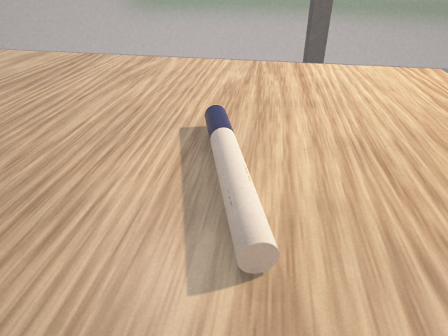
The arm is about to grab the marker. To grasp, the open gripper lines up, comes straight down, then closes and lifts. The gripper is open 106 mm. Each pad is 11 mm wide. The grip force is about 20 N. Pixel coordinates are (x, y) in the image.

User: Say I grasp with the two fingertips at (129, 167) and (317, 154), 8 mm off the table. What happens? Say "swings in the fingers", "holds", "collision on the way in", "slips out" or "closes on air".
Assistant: holds
